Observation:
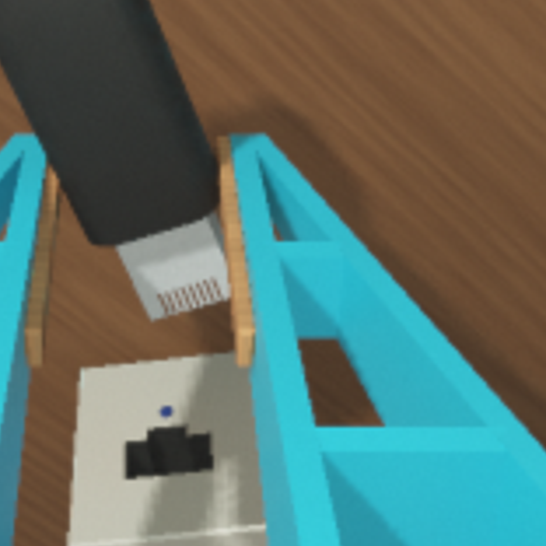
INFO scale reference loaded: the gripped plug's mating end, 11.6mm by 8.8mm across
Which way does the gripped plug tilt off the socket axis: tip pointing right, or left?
right

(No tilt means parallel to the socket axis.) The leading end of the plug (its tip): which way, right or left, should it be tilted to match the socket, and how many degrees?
Left, 12°

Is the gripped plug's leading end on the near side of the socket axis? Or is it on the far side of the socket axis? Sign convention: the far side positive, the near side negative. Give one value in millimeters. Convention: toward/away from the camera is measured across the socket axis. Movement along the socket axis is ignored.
-2.4

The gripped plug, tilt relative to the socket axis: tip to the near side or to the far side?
far side

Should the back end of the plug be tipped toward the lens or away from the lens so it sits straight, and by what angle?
Away from the lens, 6°
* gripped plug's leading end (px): x=194, y=290
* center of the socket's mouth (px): x=168, y=455

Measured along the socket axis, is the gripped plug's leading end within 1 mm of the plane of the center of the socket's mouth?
no
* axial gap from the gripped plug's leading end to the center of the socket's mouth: 28.0 mm
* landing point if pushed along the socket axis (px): x=219, y=459
